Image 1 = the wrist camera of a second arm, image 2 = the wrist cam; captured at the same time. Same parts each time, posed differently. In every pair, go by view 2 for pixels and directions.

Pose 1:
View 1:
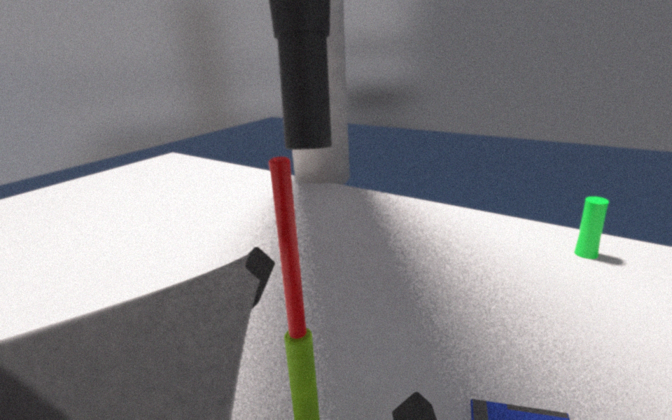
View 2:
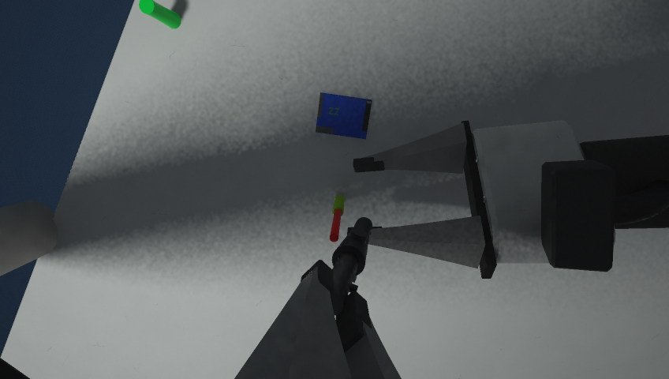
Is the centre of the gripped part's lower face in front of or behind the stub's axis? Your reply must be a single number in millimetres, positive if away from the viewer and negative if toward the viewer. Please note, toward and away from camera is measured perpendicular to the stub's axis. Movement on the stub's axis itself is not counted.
-12.6
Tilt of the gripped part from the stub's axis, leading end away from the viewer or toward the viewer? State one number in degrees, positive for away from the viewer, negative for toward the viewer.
-1
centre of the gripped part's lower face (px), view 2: (364, 225)
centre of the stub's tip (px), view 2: (333, 238)

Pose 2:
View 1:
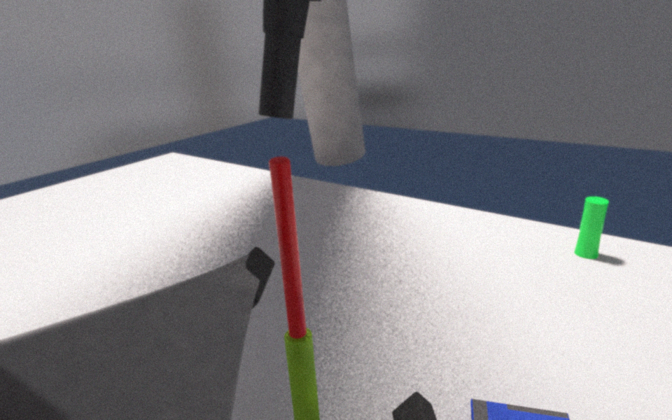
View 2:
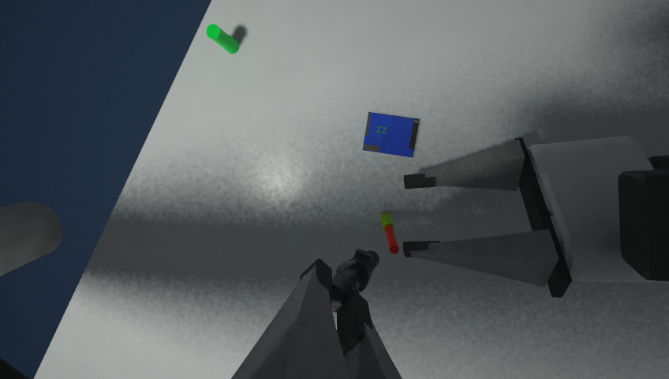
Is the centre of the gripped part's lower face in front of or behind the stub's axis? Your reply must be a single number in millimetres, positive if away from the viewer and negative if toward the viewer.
1.2
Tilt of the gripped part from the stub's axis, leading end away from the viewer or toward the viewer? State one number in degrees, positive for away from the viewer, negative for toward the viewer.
11
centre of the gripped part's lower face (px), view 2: (370, 258)
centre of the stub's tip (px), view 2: (394, 250)

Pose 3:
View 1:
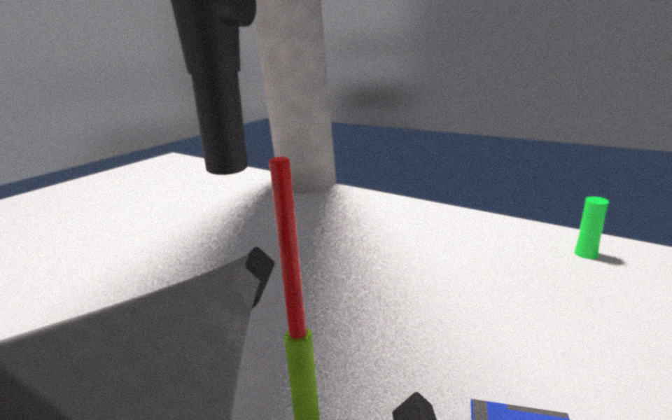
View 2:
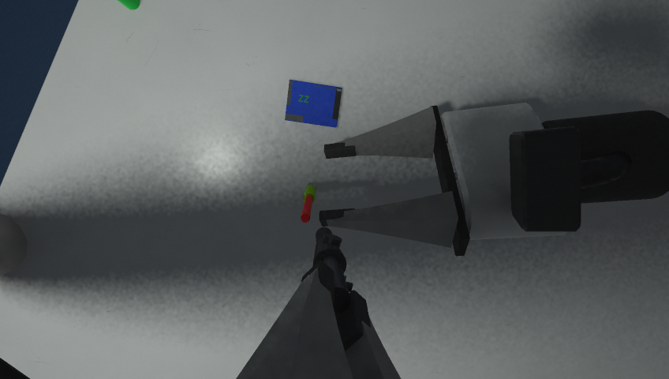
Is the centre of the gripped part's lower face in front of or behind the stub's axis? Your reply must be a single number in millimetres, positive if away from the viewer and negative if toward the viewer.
9.7
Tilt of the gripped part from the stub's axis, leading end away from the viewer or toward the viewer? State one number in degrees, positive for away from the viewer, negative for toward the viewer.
3
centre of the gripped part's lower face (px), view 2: (323, 235)
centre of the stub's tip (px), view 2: (305, 218)

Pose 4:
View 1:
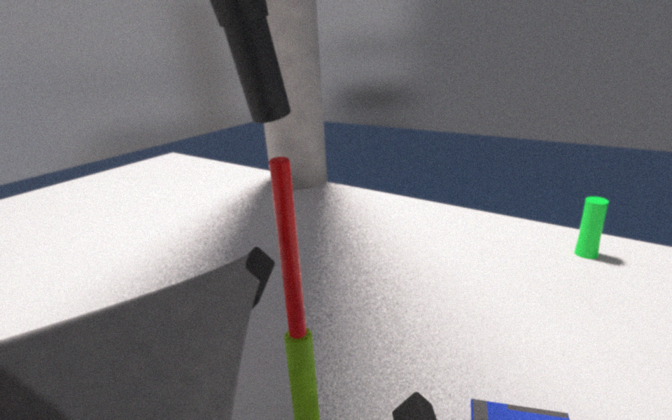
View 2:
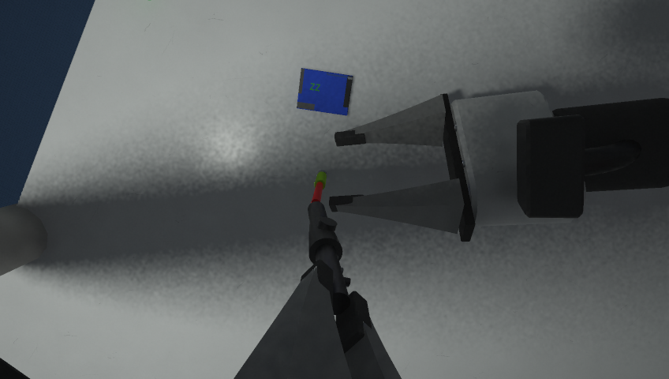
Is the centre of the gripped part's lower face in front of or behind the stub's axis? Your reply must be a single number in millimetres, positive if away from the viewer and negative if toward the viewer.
0.2
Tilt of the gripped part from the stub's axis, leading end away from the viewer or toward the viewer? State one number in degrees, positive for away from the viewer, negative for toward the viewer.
-6
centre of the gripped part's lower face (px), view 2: (316, 209)
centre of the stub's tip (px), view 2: (315, 203)

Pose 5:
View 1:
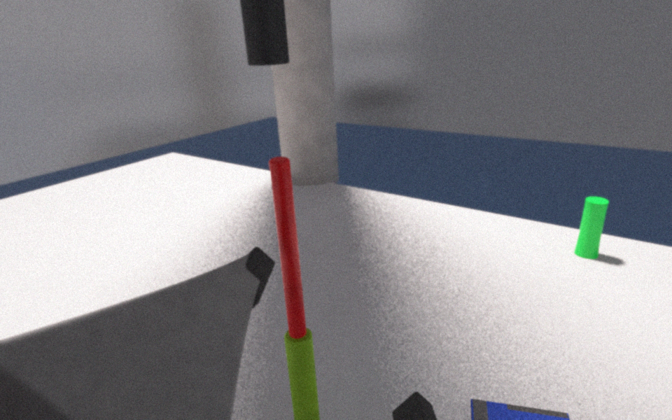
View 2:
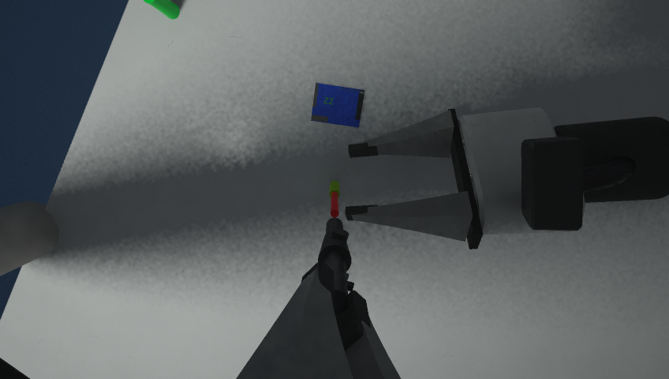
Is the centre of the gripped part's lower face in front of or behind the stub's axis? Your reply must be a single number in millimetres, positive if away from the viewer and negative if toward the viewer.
0.0
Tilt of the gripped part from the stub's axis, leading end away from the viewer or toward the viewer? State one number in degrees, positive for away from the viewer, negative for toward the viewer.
0
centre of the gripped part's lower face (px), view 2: (334, 225)
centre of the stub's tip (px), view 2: (334, 214)

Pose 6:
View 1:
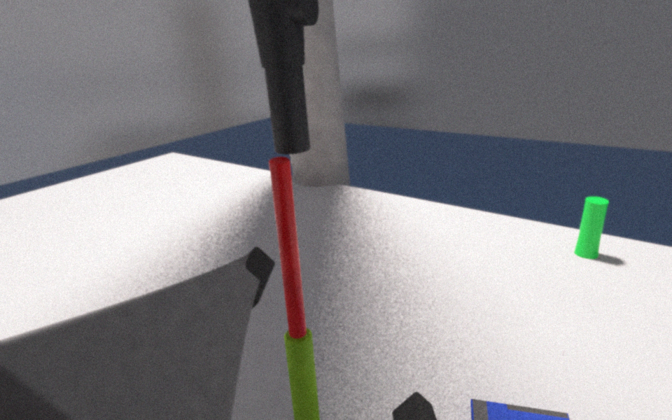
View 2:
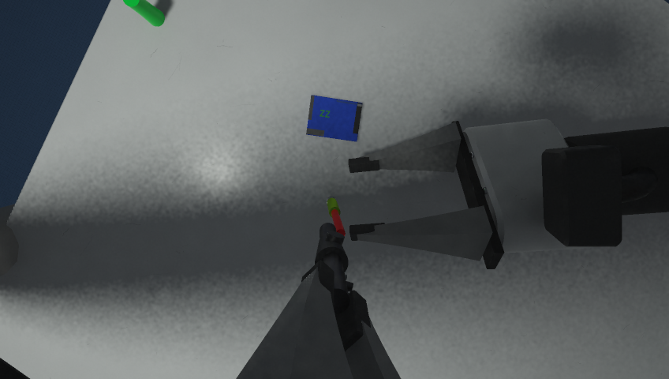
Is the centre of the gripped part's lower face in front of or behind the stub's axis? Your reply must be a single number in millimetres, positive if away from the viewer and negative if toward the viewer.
-4.0
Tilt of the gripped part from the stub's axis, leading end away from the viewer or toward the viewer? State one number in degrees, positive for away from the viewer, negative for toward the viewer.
-1
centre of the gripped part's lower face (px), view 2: (327, 230)
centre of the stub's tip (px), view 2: (340, 233)
